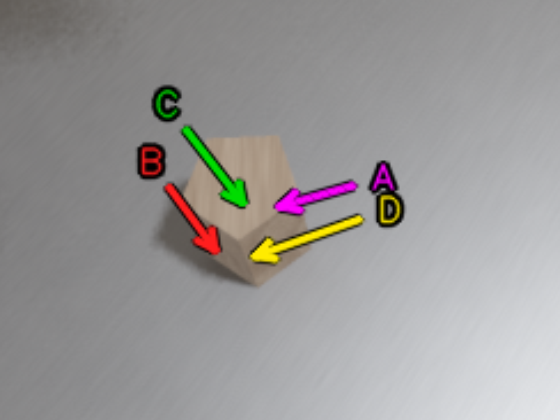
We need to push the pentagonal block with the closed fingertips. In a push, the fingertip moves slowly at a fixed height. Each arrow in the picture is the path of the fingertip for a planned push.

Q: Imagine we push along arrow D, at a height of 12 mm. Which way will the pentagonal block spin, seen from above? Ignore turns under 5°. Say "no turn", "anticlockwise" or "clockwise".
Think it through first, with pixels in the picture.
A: The push goes from (359, 219) to (255, 256).
In the picture, it goes mostly left.
The center of mass is at (250, 209). Projected to the push's height, it's at (255, 221).
The push's line passes below the center of mass.
Pushing left, below the center of mass, turns it clockwise.
Answer: clockwise
